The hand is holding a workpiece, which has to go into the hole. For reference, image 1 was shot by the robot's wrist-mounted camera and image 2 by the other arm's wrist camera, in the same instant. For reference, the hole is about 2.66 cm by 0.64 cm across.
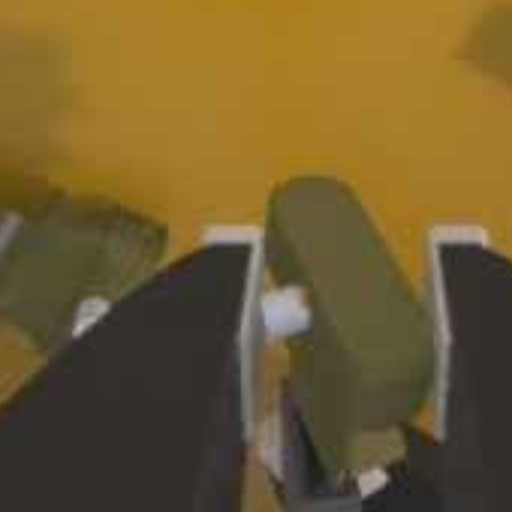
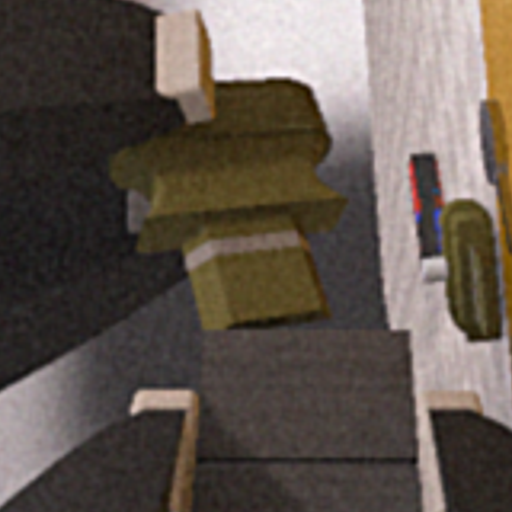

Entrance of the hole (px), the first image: (317, 430)
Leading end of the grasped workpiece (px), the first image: (321, 433)
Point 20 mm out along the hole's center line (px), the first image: (316, 341)
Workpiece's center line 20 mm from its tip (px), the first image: (332, 366)
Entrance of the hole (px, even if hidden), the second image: (307, 345)
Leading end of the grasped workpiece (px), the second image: (274, 322)
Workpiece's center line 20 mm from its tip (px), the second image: (243, 220)
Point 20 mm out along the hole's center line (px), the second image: (307, 239)
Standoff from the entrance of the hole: 4.2 mm
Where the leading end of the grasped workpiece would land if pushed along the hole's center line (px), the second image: (274, 345)
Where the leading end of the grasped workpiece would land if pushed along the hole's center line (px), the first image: (321, 452)
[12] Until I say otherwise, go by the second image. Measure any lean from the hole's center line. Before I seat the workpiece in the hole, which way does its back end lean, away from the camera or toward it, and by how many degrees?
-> Toward the camera, by 3 degrees.
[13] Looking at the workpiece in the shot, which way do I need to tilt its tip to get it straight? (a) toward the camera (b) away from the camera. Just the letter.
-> a
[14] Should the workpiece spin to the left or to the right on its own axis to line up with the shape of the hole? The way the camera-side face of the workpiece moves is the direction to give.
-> Left
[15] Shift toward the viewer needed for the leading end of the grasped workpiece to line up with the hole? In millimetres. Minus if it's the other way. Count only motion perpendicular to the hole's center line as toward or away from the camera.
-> +0.2
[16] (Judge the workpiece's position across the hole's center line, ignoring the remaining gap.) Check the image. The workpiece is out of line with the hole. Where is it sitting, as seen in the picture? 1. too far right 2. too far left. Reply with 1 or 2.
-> 2
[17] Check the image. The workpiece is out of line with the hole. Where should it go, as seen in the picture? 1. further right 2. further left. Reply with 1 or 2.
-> 1
